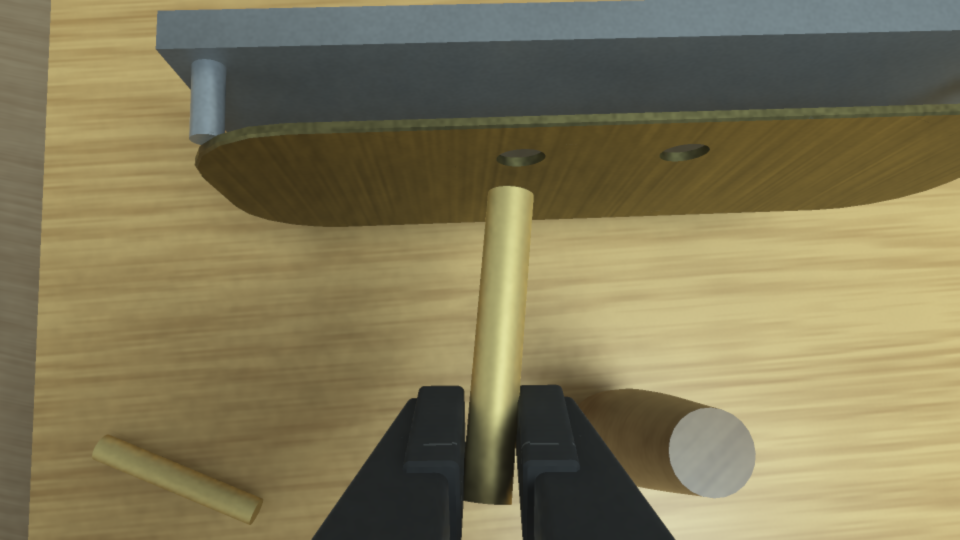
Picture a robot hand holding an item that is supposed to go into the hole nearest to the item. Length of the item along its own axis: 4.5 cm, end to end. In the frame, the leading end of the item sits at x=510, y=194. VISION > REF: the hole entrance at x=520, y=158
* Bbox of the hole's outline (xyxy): [496, 149, 545, 166]
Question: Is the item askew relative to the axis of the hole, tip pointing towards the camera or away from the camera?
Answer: Away
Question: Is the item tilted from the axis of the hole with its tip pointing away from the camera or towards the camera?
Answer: Away
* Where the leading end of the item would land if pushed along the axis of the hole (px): x=507, y=144
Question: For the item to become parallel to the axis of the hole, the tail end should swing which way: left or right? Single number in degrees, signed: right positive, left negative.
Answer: +7.3
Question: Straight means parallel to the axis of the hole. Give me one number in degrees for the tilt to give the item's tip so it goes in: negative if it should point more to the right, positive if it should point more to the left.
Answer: +7.3°
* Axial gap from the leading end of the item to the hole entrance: 8.2 mm
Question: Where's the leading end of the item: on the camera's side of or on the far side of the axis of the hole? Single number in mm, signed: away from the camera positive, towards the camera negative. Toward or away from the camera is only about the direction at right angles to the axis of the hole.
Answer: -6.6
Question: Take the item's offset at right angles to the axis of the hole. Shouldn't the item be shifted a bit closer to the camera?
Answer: No
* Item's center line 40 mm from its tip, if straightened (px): x=526, y=463
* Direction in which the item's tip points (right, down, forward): [0.09, -0.96, 0.25]
